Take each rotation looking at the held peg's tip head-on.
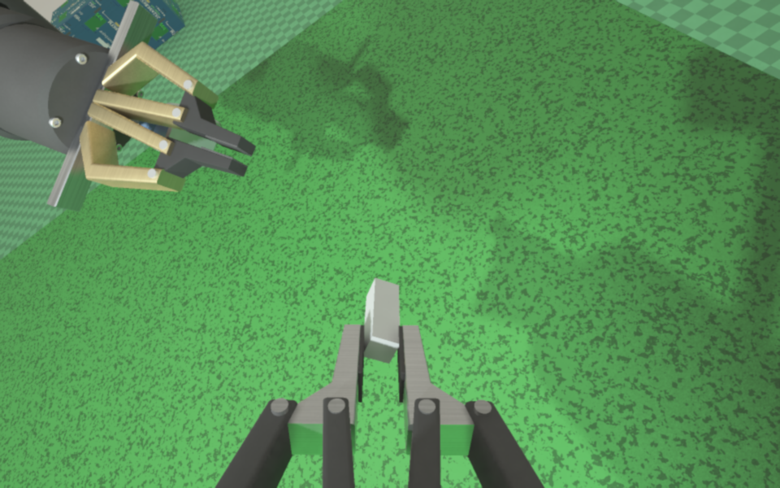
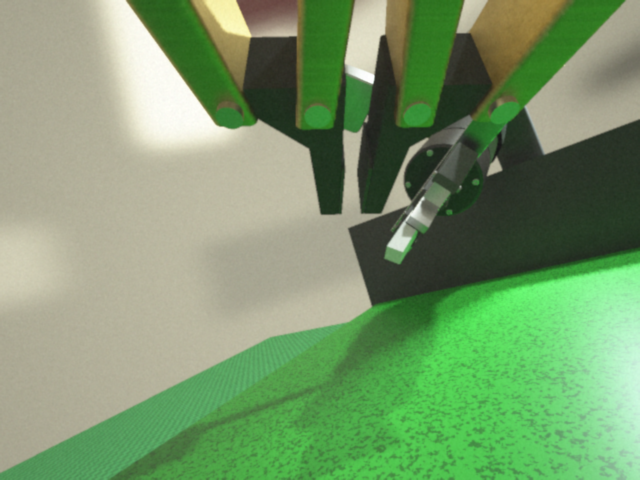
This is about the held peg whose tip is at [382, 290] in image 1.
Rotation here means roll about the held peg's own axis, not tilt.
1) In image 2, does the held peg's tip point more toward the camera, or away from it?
toward
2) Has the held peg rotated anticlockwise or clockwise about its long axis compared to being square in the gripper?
anticlockwise
